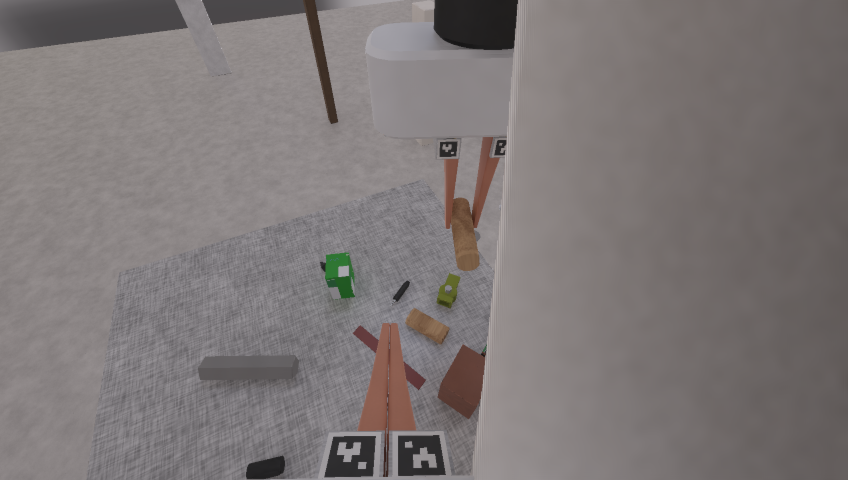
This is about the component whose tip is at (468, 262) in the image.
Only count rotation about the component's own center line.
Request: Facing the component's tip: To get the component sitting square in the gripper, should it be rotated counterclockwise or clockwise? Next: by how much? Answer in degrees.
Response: 11.2° clockwise
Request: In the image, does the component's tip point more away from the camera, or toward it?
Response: Toward
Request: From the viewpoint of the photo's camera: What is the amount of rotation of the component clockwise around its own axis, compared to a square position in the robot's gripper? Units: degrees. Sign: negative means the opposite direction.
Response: -11.2
